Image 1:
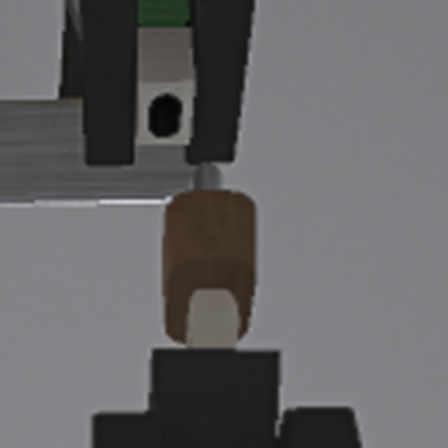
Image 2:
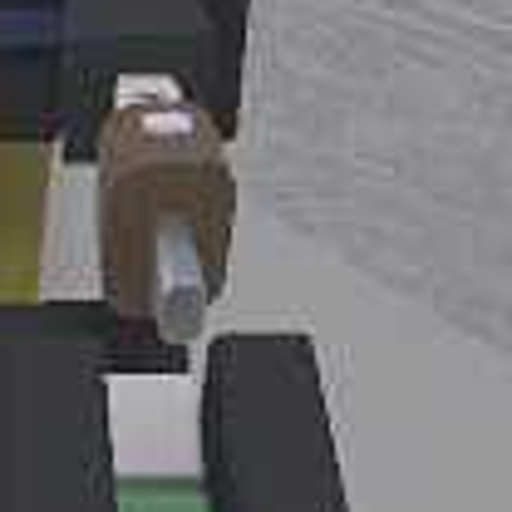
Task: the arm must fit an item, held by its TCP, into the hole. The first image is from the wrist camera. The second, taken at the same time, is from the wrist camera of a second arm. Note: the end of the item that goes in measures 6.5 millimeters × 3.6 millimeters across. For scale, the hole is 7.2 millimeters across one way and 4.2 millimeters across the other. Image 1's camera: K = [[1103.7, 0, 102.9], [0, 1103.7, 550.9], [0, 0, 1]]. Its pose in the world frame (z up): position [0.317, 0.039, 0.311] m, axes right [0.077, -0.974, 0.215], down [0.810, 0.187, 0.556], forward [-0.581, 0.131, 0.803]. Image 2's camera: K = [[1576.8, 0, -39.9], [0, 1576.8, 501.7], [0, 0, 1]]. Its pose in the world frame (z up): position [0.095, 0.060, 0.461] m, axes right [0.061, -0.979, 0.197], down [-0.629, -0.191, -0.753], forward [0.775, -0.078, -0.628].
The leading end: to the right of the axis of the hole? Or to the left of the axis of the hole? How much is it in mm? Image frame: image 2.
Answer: 4.3 mm right

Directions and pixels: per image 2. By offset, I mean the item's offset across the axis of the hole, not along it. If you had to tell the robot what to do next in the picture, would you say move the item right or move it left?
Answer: I'd say move it left.

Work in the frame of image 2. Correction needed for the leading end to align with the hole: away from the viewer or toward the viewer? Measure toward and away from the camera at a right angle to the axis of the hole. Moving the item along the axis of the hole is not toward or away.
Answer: Toward

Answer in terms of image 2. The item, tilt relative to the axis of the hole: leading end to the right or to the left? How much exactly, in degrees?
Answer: 3 deg right

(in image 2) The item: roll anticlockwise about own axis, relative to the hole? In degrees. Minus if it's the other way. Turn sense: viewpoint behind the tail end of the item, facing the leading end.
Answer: 0
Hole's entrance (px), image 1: x=165, y=116
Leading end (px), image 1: x=206, y=183
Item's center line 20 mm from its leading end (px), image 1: x=209, y=312
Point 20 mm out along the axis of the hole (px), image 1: x=173, y=237
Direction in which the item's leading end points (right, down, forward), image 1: [0.02, -0.89, 0.46]
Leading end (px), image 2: x=182, y=315
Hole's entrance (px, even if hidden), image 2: x=137, y=418
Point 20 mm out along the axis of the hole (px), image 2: x=120, y=247
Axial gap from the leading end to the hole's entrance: 11.9 mm
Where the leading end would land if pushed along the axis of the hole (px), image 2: x=197, y=421
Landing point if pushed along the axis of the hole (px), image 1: x=200, y=113

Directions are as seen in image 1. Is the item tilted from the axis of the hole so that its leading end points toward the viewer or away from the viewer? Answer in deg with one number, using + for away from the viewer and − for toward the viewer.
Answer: 1
